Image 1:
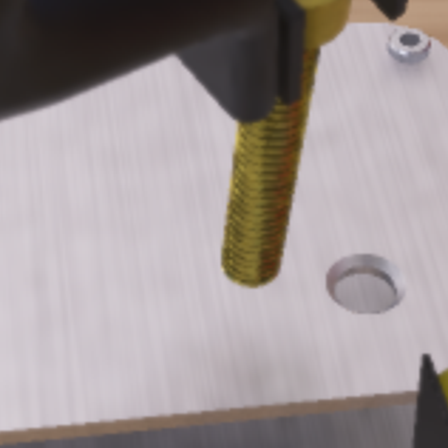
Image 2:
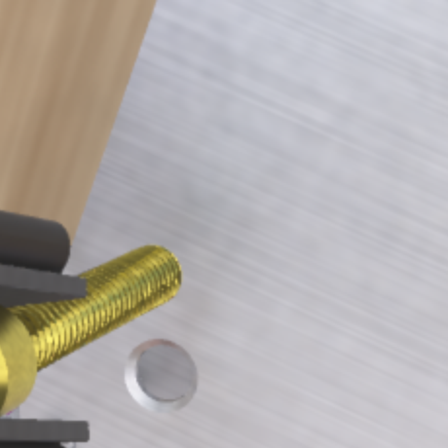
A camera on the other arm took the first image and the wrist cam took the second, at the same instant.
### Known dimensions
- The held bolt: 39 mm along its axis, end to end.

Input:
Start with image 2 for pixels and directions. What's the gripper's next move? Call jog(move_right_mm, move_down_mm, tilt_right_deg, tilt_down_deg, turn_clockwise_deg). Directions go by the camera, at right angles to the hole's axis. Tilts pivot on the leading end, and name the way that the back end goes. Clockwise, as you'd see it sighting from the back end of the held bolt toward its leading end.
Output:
jog(-1.9, 12.7, 6, 0, 0)
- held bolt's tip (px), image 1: [250, 264]
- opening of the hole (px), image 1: [365, 283]
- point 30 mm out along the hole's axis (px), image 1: [397, 53]
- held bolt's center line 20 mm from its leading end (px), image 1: [271, 124]
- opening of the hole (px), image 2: [161, 376]
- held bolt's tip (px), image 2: [155, 273]
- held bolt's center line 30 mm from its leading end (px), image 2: [7, 346]
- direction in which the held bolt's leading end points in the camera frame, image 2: [0.37, -0.32, 0.88]
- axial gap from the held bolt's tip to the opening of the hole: 7.8 mm
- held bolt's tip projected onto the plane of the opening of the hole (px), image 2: [177, 258]
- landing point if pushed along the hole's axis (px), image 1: [247, 316]
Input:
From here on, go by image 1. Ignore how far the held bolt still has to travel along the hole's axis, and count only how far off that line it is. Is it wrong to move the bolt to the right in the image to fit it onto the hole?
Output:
No
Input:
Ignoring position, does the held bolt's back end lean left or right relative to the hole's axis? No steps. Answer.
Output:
right
